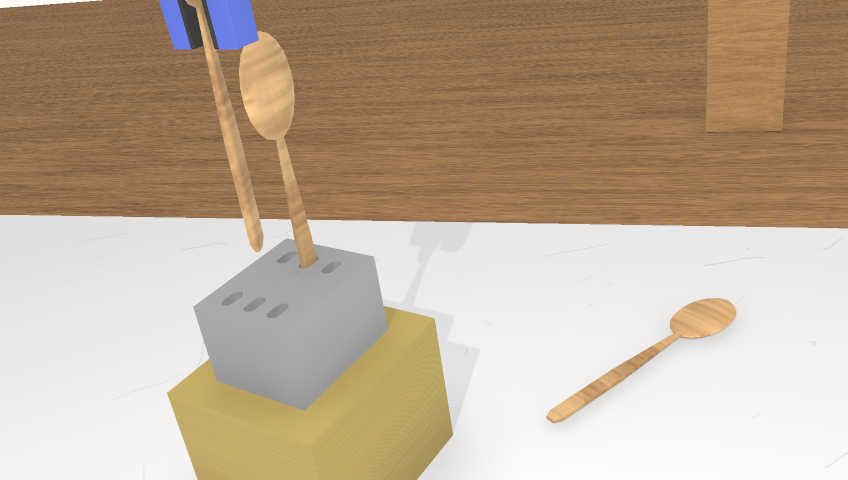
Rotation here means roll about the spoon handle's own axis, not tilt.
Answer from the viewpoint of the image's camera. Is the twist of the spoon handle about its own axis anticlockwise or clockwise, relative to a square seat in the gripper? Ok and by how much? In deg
anticlockwise, 24 deg
